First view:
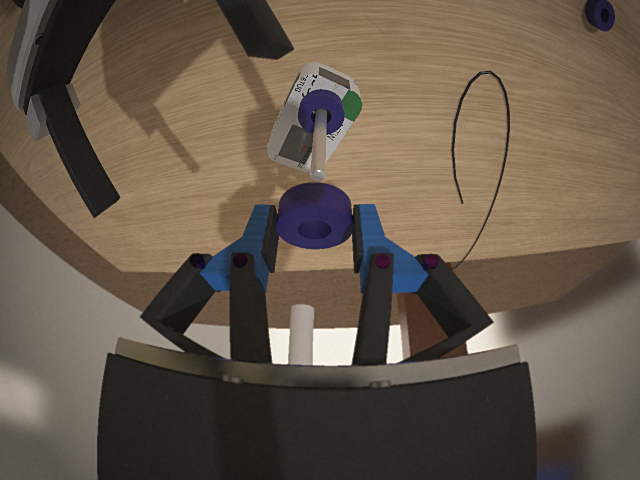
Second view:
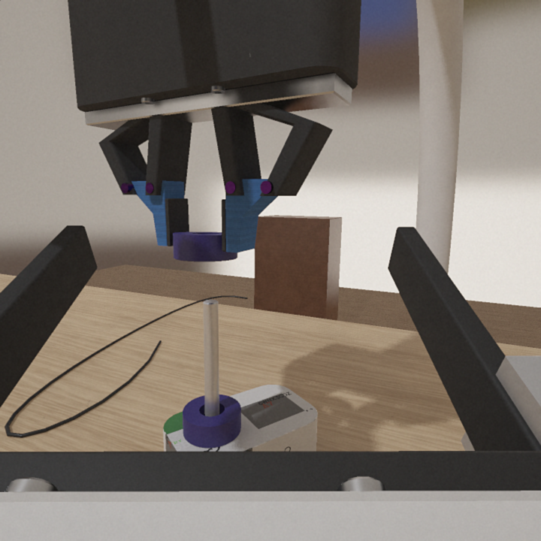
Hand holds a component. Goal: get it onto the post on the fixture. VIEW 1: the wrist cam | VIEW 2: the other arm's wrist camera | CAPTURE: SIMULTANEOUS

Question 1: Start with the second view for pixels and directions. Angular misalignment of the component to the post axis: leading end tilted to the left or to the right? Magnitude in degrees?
0 deg
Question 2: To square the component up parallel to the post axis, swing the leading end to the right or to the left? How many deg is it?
0 deg
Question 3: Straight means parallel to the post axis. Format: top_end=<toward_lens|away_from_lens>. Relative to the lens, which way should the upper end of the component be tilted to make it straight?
top_end=toward_lens
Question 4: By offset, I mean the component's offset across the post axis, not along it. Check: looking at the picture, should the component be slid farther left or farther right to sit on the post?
Farther right
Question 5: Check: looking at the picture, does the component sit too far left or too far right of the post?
Too far left
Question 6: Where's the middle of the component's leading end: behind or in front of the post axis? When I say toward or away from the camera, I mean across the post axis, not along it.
in front
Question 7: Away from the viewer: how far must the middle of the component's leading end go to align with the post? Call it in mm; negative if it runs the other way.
2.4
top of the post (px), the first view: (317,176)
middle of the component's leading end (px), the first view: (315,206)
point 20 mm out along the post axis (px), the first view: (315,211)
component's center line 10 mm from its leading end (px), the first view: (314,228)
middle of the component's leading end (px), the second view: (206,257)
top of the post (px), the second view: (210,301)
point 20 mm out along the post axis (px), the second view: (210,257)
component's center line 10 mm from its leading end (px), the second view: (206,234)
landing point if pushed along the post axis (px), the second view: (206,302)
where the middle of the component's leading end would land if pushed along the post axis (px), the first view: (317,171)
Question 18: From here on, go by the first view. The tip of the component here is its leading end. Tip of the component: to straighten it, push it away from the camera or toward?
Away
